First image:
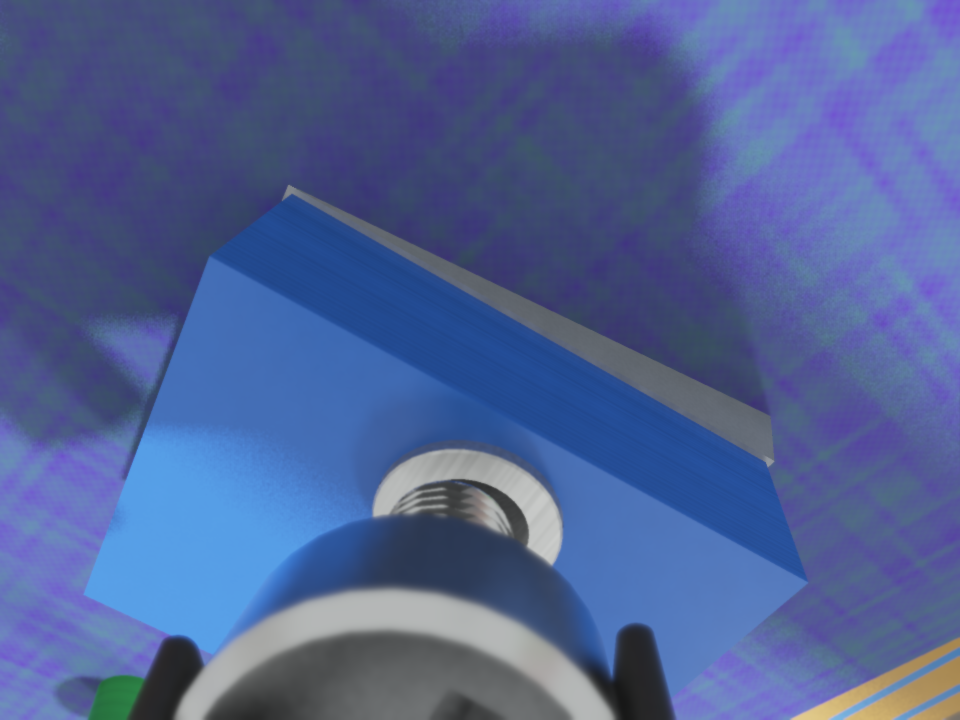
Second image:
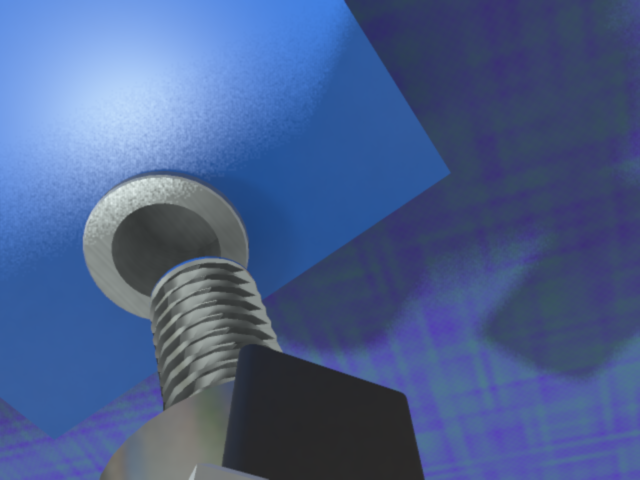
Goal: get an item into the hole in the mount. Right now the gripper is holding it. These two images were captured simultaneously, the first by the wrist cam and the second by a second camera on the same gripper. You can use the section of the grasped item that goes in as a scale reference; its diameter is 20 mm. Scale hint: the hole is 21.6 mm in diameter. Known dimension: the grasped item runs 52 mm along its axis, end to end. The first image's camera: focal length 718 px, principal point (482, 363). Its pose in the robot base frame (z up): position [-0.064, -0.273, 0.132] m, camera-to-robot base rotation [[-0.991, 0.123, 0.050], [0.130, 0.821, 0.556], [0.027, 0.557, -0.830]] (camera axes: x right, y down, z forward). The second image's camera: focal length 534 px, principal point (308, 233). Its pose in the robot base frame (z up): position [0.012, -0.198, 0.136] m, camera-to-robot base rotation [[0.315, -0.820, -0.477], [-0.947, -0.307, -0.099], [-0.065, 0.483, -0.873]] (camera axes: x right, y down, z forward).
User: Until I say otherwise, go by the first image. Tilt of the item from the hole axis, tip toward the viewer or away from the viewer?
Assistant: Away

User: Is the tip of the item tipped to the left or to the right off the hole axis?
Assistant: Left

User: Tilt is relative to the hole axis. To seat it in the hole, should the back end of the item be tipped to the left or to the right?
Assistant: left

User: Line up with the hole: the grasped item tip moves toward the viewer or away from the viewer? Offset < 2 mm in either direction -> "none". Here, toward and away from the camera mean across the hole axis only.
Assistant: Away

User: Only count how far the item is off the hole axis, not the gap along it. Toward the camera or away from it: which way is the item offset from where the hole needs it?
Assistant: Toward
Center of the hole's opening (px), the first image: (465, 530)
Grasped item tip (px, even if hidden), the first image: (447, 540)
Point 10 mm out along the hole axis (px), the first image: (455, 573)
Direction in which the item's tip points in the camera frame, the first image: [0.03, -0.18, 0.98]
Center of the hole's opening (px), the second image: (166, 253)
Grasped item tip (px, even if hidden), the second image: (203, 296)
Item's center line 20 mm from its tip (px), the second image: (225, 381)
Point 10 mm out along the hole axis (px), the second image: (158, 276)
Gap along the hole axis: 12 mm
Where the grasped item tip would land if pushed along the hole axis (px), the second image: (209, 266)
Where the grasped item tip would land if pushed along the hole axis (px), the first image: (460, 488)
